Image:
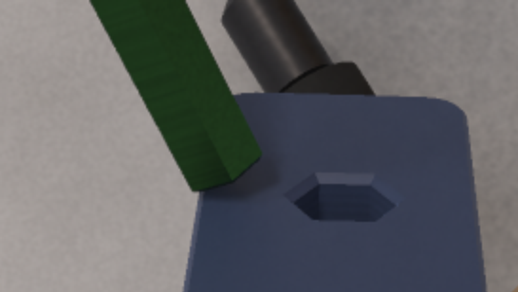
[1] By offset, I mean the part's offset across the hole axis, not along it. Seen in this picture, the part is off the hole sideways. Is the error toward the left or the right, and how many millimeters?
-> Toward the left, 6.9 mm
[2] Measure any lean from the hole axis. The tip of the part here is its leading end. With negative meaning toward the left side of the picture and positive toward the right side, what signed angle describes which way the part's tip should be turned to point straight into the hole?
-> -25°
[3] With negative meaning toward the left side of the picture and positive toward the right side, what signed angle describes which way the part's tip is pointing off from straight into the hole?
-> +25°
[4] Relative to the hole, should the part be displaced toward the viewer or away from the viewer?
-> Toward the viewer
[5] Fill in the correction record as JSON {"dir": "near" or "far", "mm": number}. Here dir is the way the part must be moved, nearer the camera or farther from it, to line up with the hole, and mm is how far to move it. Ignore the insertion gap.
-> {"dir": "near", "mm": 1.1}
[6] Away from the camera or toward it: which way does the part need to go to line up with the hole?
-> toward
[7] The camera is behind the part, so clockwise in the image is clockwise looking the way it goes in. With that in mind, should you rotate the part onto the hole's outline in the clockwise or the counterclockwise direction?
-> Rotate it in the counterclockwise direction.
